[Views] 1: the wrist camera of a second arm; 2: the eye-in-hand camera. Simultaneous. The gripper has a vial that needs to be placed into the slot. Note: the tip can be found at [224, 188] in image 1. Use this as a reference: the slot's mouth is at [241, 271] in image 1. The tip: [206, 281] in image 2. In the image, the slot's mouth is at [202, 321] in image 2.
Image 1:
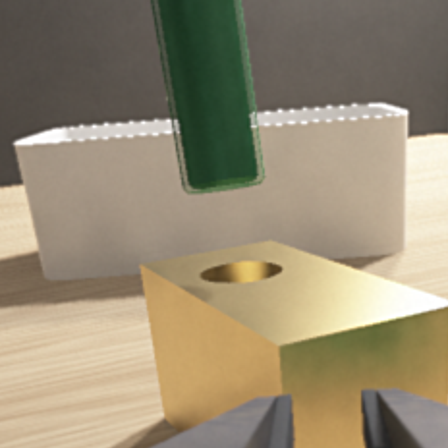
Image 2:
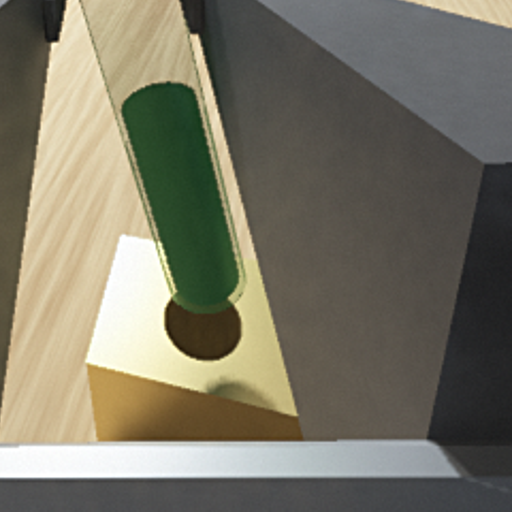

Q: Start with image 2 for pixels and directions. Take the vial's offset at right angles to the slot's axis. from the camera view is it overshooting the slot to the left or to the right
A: to the right

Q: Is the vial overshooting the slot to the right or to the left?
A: right

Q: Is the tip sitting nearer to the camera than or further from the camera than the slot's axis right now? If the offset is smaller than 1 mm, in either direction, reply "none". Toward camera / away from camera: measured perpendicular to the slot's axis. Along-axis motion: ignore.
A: nearer

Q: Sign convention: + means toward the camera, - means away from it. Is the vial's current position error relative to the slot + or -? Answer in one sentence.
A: The error is +.

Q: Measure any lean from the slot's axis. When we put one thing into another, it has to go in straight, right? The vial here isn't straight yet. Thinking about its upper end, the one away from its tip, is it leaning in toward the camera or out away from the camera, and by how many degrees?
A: Out away from the camera, 2 degrees.

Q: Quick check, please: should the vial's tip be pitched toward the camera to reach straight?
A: No

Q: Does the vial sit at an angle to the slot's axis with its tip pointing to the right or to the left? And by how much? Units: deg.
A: right, 12°

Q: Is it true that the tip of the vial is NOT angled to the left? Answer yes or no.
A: yes
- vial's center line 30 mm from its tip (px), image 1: [199, 27]
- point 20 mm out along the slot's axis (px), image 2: [203, 264]
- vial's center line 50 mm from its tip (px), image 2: [155, 91]
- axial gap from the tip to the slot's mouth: 18.0 mm
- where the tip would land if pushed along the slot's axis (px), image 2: [205, 331]
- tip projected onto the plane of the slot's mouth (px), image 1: [233, 274]

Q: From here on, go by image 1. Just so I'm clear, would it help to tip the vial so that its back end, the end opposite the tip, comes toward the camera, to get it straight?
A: Yes

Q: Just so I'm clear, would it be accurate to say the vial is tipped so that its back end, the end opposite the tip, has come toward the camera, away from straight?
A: No
